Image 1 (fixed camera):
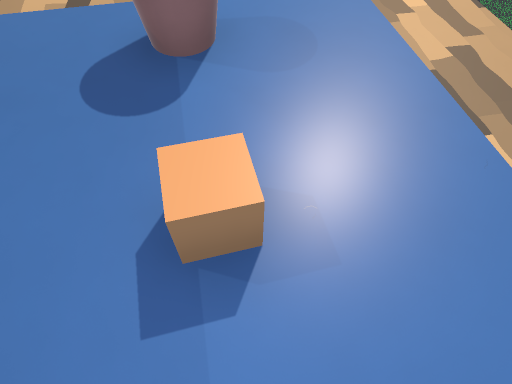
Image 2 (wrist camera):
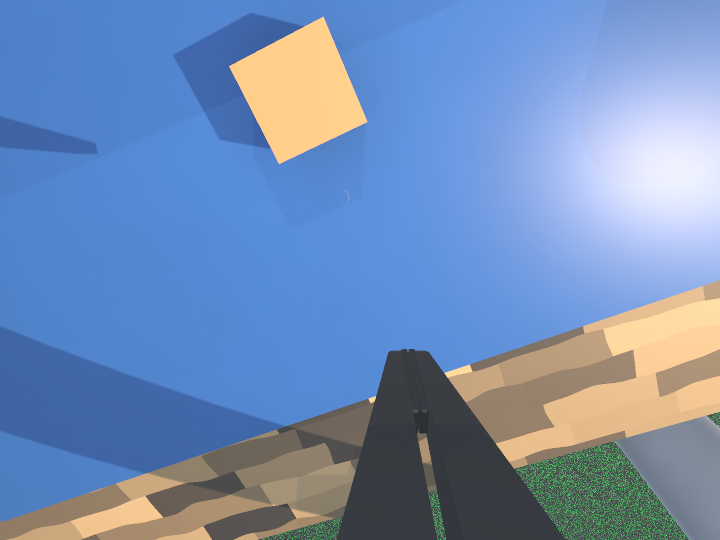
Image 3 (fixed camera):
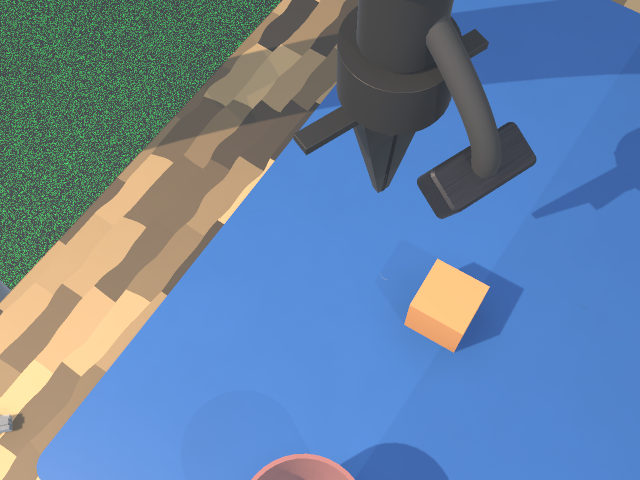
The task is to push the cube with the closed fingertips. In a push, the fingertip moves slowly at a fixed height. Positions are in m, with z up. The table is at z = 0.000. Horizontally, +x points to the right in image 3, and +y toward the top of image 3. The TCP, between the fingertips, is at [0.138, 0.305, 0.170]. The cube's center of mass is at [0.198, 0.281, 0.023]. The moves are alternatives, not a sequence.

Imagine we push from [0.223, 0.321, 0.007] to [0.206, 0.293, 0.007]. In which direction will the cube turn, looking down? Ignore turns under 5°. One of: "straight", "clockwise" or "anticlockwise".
straight

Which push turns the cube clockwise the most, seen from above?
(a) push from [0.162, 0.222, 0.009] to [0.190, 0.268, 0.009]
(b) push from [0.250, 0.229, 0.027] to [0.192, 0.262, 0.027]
(b)

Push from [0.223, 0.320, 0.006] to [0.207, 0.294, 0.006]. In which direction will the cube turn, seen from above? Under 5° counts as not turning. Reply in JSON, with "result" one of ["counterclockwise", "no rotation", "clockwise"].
{"result": "no rotation"}

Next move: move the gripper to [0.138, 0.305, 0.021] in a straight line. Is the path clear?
Yes.
